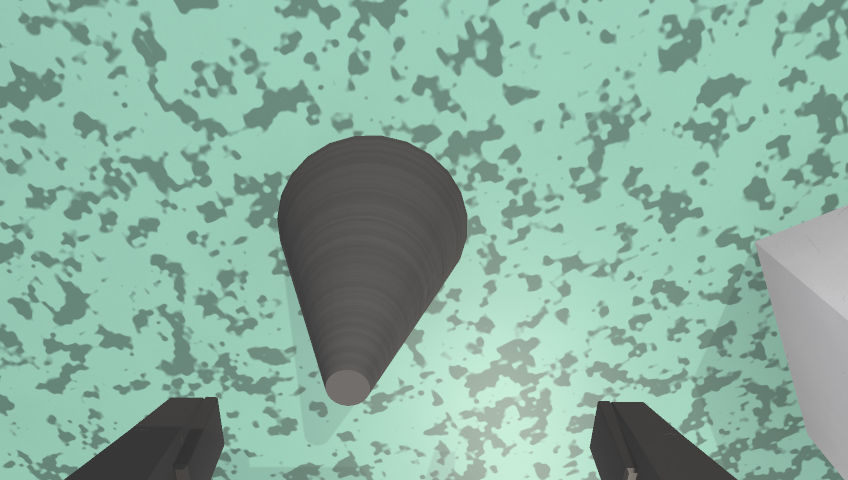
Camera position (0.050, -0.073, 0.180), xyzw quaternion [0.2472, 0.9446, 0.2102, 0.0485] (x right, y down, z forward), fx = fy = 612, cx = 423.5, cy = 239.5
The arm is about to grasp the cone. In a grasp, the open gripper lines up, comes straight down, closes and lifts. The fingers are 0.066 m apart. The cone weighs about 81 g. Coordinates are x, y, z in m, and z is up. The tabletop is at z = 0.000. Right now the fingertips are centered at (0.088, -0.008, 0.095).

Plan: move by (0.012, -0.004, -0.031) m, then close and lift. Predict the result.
It's held firmly, and lifts cleanly.

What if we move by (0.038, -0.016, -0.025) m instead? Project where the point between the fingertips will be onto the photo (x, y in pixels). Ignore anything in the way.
(222, 362)
